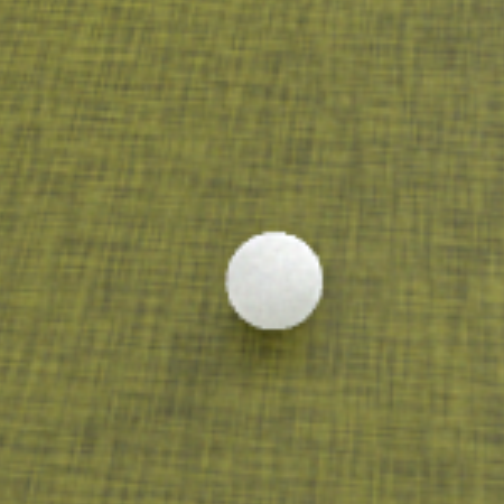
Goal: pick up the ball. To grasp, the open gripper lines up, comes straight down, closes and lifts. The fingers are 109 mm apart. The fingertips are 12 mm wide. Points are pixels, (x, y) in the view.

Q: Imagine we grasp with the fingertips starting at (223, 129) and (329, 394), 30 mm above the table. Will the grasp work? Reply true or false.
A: false
